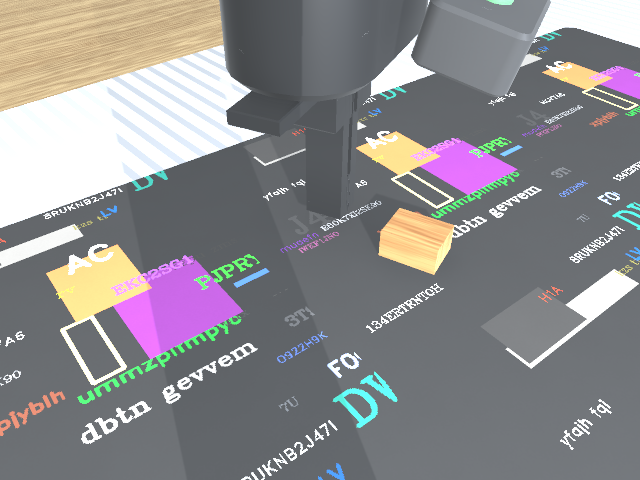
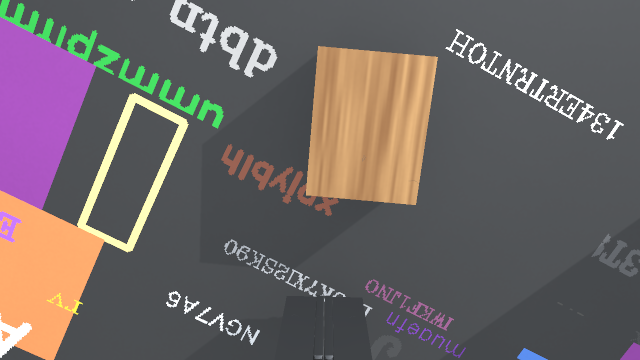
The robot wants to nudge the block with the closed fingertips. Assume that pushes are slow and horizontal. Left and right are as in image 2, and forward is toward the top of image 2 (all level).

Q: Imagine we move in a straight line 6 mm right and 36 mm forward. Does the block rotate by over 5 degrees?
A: No.

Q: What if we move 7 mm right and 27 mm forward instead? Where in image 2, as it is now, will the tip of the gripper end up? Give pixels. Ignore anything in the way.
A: (355, 216)
